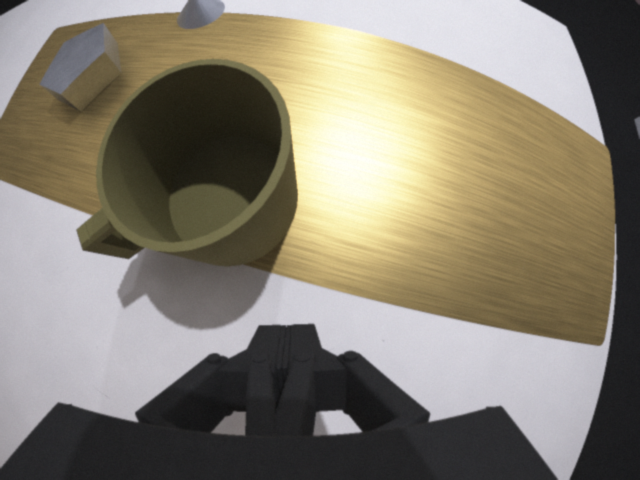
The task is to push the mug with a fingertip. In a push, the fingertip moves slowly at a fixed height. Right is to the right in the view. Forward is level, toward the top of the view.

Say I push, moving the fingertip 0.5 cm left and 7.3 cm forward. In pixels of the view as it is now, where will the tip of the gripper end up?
[278, 173]

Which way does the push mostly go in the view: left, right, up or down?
up

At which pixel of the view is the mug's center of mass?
[205, 185]

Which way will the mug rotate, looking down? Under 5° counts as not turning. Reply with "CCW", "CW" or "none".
CCW

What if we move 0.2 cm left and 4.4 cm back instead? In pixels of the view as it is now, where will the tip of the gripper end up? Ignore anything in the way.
[285, 435]

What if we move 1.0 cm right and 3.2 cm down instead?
[310, 331]

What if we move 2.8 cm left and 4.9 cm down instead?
[245, 326]

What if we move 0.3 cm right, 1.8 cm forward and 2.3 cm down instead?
[297, 298]

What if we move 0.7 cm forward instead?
[287, 326]

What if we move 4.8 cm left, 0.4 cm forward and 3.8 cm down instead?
[207, 320]

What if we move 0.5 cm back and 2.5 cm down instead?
[291, 343]

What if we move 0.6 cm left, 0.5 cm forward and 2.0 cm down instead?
[277, 325]
